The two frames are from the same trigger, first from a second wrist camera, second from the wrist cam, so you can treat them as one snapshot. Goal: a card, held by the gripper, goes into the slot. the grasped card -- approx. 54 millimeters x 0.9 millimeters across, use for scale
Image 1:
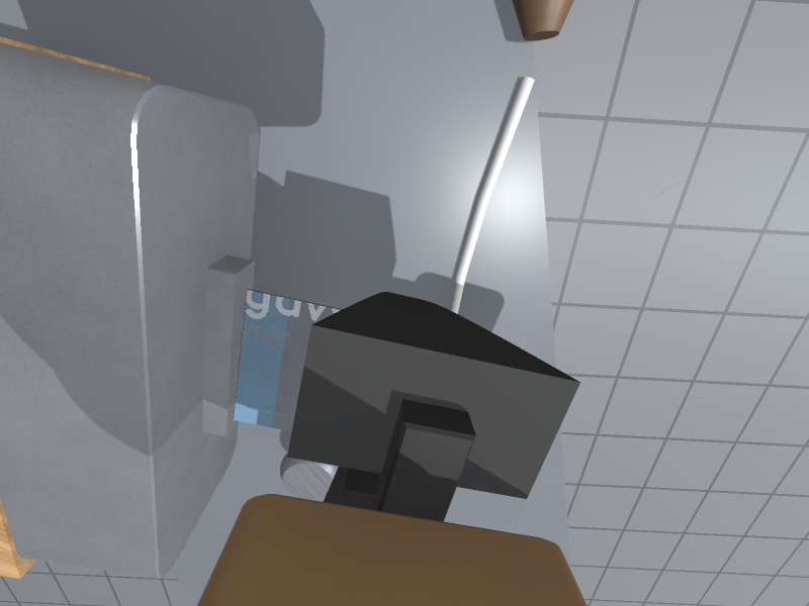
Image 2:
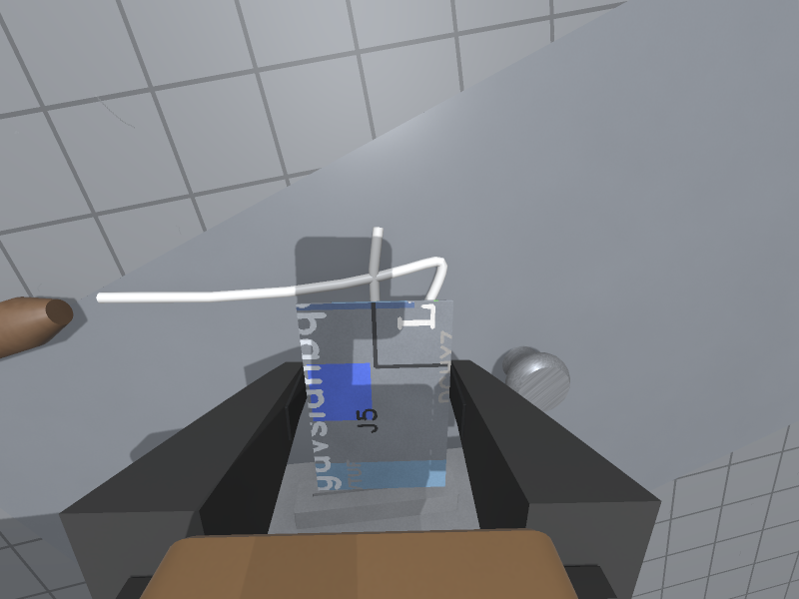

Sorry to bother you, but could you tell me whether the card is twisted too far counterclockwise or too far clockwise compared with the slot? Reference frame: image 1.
Clockwise

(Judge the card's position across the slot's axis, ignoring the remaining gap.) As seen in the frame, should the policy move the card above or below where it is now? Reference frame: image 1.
Above

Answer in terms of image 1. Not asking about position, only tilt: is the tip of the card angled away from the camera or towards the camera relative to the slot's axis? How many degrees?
Away, 1 degree

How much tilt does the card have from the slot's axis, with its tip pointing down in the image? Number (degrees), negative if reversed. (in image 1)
0

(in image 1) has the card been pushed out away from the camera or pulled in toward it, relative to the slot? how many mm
pushed out away from the camera, 0.8 mm

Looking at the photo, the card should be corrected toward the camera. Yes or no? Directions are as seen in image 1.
Yes
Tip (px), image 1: [239, 358]
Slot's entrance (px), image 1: [239, 353]
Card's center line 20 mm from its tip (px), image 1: [294, 369]
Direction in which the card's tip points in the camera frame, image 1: [-0.97, -0.22, -0.06]
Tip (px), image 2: [381, 487]
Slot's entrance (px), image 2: [377, 488]
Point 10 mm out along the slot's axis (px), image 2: [376, 470]
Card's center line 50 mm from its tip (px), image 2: [378, 389]
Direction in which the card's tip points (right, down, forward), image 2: [0.01, 0.94, 0.33]
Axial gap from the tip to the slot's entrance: 0.04 cm
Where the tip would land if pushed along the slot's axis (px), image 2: [382, 488]
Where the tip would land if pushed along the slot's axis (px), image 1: [238, 358]

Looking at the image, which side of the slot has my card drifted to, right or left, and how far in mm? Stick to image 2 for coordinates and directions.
Right, 1.9 mm
